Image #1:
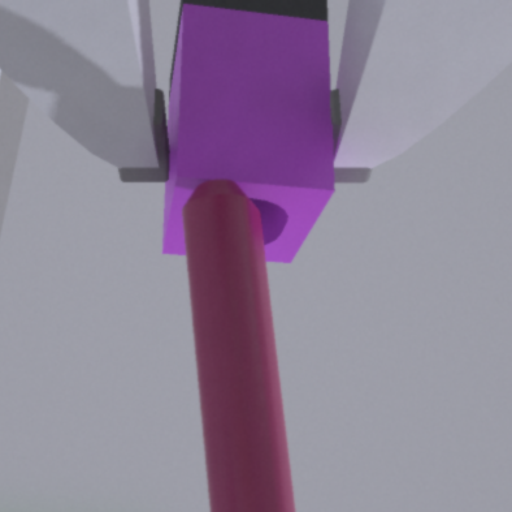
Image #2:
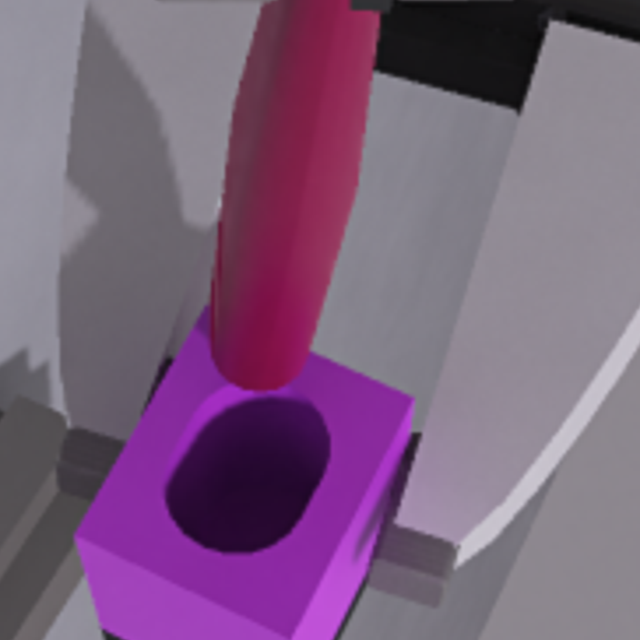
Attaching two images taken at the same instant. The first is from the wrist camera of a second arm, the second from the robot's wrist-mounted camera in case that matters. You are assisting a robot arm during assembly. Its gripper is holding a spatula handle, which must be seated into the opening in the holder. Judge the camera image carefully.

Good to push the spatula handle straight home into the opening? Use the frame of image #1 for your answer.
Not yet. Tilt the spatula handle's back end 7° left and 6° toward the camera, pivoting on its leading end. Roll it 27° clockwise, as seen from its back end. Shift the spatula handle 4 mm right and 16 mm away from the camera. Then slide it straight in.
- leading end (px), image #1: (219, 190)
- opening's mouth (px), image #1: (240, 225)
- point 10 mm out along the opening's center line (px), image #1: (240, 273)
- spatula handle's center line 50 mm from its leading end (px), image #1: (251, 489)
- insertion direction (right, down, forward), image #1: [0.01, -0.94, 0.33]
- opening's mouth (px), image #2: (247, 465)
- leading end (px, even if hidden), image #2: (257, 332)
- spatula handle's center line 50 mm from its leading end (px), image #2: (288, 177)
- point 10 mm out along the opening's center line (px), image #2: (245, 432)
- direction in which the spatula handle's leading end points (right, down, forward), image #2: [-0.06, 0.31, 0.95]
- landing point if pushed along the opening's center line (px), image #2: (257, 337)
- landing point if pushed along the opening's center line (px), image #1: (219, 183)
